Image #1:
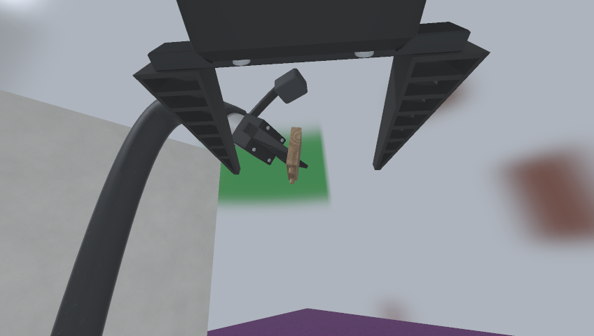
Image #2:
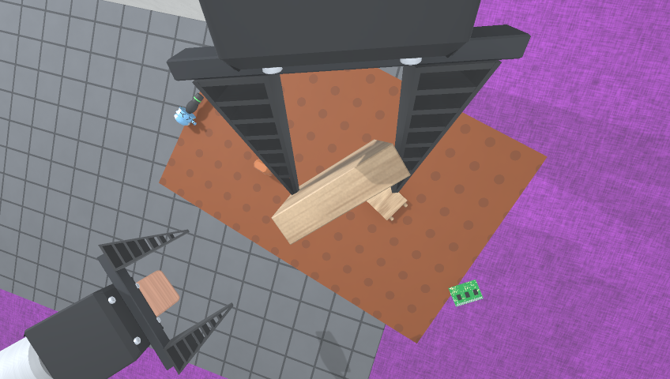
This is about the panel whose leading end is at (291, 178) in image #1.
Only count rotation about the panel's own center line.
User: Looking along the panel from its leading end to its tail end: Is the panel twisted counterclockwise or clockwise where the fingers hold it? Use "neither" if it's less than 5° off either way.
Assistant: clockwise
